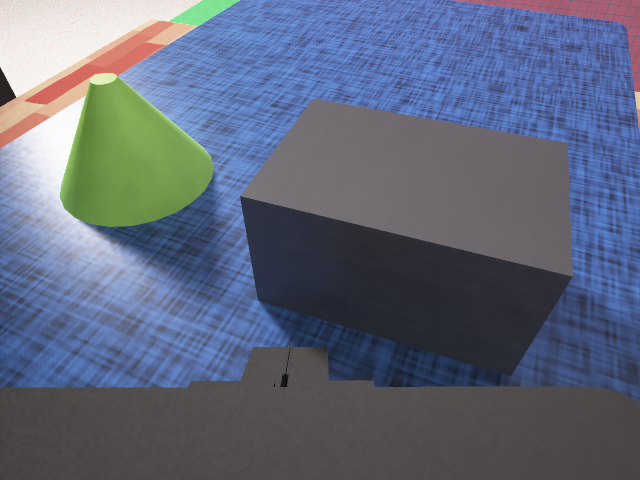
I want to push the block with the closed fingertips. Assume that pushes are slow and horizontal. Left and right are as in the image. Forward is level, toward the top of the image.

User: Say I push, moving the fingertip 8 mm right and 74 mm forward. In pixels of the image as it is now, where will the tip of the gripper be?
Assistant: (315, 213)

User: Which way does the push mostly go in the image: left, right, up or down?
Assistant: up

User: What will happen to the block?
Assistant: It slides, and turns clockwise by about 30° (seen from above).

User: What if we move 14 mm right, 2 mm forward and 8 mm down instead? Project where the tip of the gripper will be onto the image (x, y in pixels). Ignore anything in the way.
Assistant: (334, 372)

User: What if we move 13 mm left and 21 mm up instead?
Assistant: (241, 332)
